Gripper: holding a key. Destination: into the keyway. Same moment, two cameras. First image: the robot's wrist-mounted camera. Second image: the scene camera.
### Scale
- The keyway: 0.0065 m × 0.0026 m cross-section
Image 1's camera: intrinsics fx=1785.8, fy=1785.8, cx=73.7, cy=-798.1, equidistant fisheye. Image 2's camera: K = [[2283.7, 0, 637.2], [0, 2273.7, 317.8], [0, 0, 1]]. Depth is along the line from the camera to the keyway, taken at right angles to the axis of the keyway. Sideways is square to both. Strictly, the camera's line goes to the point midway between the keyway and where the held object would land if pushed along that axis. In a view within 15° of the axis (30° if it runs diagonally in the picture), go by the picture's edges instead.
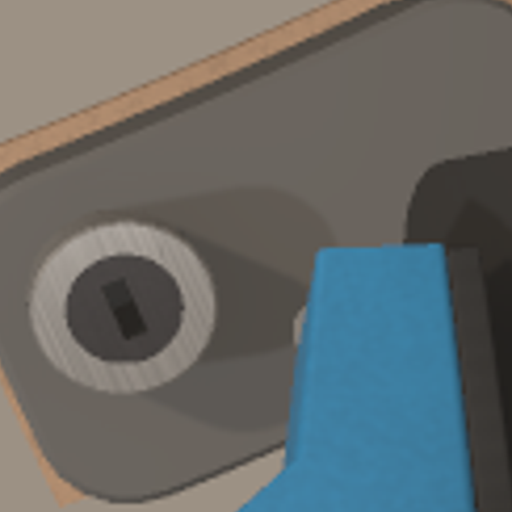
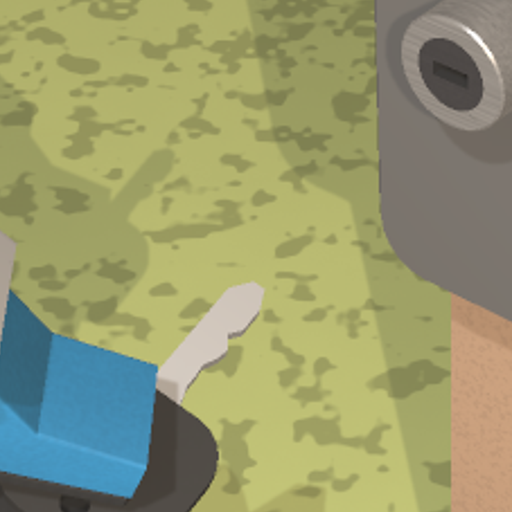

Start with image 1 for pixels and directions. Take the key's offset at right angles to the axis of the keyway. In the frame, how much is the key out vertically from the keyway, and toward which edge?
5 mm, toward the top edge
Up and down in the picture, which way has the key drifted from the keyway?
Up
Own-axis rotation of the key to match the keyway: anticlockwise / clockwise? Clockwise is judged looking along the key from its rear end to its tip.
Anticlockwise
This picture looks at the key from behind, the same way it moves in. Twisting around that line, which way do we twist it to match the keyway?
Counterclockwise.
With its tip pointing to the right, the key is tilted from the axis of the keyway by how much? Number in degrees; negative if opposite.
-13.8
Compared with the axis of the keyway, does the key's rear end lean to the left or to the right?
Right
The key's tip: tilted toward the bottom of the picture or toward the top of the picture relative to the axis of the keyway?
Down
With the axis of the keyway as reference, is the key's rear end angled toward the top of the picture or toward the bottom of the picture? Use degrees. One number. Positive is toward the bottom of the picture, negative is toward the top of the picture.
-8.2
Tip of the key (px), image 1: (306, 329)
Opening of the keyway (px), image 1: (124, 309)
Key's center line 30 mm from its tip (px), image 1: (488, 329)
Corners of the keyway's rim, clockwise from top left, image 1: (100, 286), (123, 277), (148, 331), (125, 341)
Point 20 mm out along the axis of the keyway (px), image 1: (139, 343)
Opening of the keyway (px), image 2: (450, 74)
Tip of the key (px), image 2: (258, 288)
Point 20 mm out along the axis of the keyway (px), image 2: (364, 136)
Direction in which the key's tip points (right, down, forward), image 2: [0.52, -0.72, 0.47]
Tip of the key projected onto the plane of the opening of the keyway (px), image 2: (452, 143)
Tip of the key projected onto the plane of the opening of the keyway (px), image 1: (235, 259)
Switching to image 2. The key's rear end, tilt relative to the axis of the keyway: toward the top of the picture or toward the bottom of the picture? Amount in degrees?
Down, 12.2°
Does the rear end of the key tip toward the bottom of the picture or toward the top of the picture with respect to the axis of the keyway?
Down
